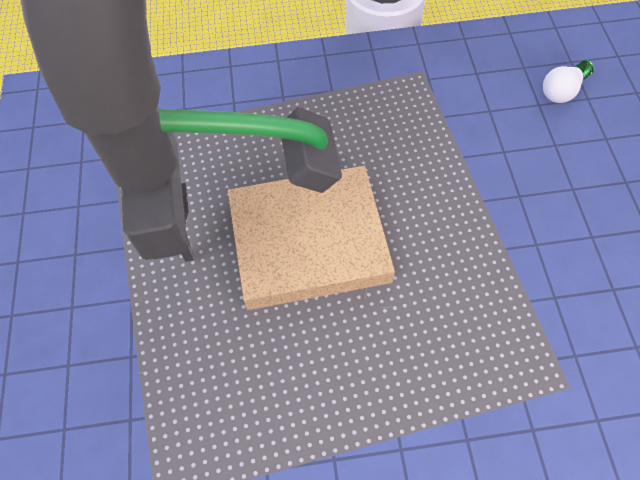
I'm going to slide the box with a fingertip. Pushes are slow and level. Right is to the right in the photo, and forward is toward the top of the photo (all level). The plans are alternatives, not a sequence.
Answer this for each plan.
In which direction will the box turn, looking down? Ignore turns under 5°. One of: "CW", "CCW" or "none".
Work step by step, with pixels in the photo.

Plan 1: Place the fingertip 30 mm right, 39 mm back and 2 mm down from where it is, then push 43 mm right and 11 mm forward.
Center of mass: [308, 235]
Path: [221, 299] to [272, 286]
Looking along the push, its line passes 37 mm right of the center of mass.
Pushing on the right turns it counterclockwise.
Answer: CCW

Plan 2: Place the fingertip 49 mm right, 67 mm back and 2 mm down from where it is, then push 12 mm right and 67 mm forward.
Center of mass: [308, 235]
Path: [241, 329] to [259, 256]
Looking along the push, its line passes 39 mm left of the center of mass.
Pushing on the left turns it clockwise.
Answer: CW

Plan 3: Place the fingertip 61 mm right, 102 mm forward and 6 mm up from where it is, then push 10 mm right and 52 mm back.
Center of mass: [308, 235]
Path: [263, 157] to [272, 204]
Looking along the push, its line passes 26 mm right of the center of mass.
Pushing on the right turns it counterclockwise.
Answer: CCW

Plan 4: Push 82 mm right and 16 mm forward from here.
Center of mass: [308, 235]
Path: [189, 257] to [283, 239]
Looking along the push, its line passes 2 mm left of the center of mass.
That leaves almost no lever to turn it.
Answer: none

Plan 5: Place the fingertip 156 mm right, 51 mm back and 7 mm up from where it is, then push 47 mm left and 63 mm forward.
Center of mass: [308, 235]
Path: [369, 307] to [312, 239]
Looking along the push, its line passes 1 mm left of the center of mass.
That leaves almost no lever to turn it.
Answer: none
